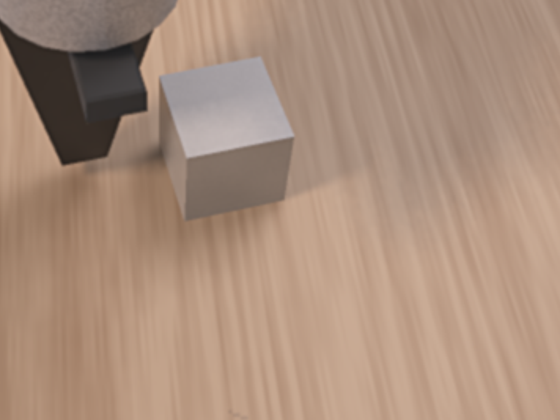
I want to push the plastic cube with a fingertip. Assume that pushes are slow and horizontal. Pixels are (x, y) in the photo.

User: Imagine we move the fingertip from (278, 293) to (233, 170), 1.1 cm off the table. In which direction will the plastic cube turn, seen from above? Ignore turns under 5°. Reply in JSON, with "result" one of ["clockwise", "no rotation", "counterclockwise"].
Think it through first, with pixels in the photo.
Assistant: In the photo, it goes mostly up.
The center of mass is at (222, 138).
The push's line passes through the center of mass.
Pushing up, through the center of mass, slides it with almost no turn.
Answer: {"result": "no rotation"}
